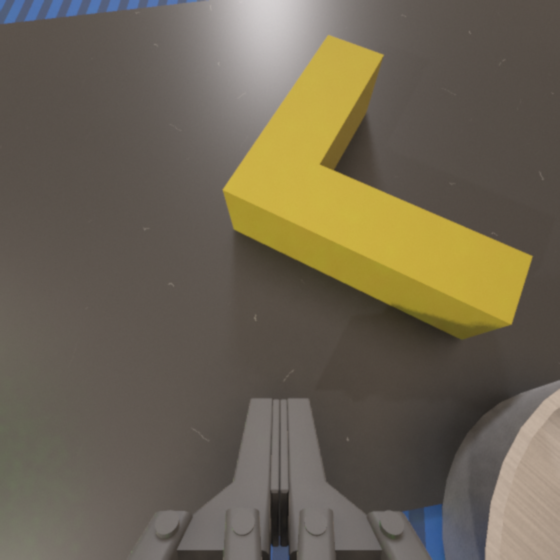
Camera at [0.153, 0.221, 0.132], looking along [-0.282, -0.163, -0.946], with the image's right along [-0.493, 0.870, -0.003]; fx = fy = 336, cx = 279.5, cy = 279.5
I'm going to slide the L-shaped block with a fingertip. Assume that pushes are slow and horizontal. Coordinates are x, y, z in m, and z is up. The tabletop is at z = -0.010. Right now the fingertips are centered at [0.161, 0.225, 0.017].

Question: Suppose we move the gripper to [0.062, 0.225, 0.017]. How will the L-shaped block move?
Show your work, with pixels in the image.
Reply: The push goes from [280, 424] to [401, 191].
In the image, it goes mostly up.
The center of mass is at [344, 192]. Projected to the push's height, it's at [349, 177].
The push's line passes right of the center of mass.
Pushing up, right of the center of mass, turns it counterclockwise.
Answer: It slides, and turns counterclockwise by about 30° (seen from above).
